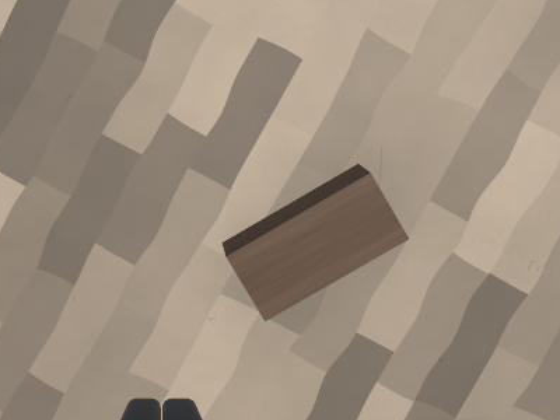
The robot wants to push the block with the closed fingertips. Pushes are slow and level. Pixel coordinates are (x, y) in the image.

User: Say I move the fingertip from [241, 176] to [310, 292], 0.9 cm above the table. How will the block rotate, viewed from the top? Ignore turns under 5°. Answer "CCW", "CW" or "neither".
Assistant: CCW
